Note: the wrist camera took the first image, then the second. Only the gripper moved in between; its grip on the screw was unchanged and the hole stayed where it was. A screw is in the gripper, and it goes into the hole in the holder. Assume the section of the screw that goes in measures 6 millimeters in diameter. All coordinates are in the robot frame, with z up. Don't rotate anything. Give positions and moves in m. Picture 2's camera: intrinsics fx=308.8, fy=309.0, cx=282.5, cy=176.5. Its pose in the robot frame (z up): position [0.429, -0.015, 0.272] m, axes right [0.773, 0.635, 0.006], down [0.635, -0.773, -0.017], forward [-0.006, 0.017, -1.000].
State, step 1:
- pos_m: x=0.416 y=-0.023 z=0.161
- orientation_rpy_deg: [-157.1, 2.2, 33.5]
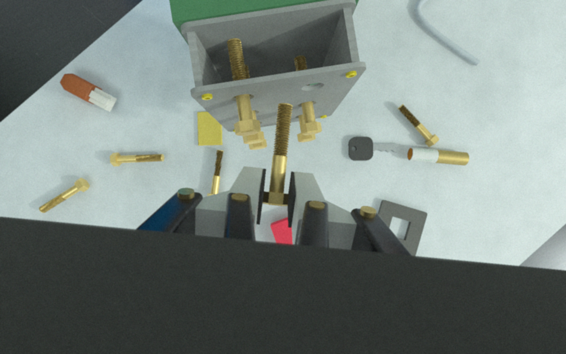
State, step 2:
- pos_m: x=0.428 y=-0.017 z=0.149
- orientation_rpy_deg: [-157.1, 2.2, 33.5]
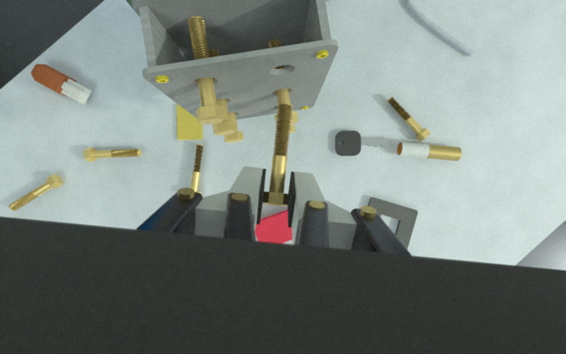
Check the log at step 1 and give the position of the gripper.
x=0.416 y=-0.023 z=0.161

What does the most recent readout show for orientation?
[-157.1, 2.2, 33.5]

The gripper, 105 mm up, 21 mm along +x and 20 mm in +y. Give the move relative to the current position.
x=0.021 y=0.020 z=0.105

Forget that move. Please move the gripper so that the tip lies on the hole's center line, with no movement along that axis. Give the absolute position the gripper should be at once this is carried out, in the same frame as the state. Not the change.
x=0.429 y=-0.016 z=0.153
